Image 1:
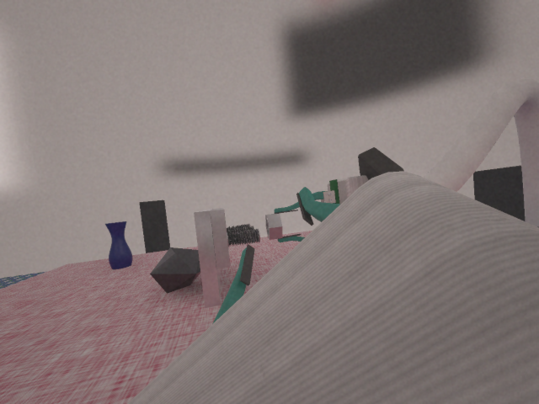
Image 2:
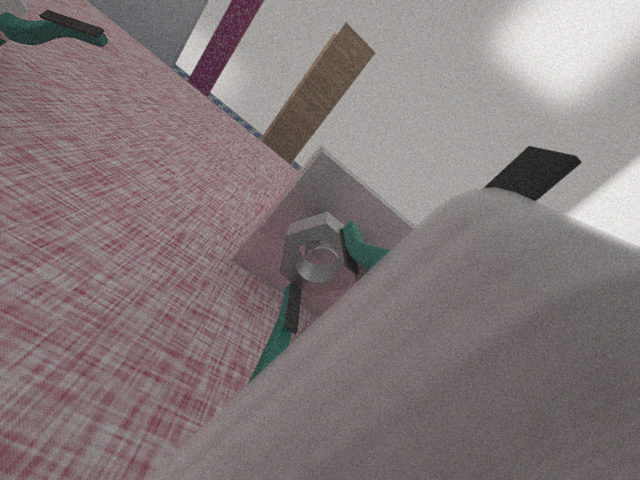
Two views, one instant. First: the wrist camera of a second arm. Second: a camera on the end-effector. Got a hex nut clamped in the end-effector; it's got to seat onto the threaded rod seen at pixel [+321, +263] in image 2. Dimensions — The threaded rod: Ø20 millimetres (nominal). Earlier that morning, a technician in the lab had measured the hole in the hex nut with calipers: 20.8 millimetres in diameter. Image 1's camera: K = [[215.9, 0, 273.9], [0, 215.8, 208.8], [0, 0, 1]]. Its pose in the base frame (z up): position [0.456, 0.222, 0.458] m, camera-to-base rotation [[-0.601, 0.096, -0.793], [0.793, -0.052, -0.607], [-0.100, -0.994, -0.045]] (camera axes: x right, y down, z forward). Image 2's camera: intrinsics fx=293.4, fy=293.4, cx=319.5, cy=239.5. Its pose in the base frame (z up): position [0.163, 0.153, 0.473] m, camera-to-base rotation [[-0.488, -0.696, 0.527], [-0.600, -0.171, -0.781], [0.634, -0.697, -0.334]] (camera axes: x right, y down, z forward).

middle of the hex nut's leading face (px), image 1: (267, 226)
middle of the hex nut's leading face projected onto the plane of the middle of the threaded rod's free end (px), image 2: (320, 237)
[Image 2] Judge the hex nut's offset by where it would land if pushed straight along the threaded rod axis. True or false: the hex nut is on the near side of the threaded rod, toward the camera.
True
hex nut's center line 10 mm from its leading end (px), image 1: (274, 225)
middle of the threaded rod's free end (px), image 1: (258, 235)
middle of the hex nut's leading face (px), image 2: (320, 246)
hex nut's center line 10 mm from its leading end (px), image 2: (319, 255)
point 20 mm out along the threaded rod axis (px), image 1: (273, 233)
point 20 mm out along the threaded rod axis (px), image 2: (322, 283)
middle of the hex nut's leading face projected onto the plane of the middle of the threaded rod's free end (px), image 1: (259, 227)
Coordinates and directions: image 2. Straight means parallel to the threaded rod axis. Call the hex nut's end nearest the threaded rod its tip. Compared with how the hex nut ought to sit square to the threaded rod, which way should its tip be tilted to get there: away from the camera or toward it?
Toward it
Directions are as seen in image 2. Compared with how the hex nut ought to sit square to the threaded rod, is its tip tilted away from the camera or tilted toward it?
Away from the camera
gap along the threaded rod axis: 10.6 mm
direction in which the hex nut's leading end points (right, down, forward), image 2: [0.06, -0.38, 0.92]
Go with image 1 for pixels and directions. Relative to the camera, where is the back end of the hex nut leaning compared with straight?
Toward the camera
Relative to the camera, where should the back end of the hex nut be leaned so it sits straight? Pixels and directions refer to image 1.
Away from the camera
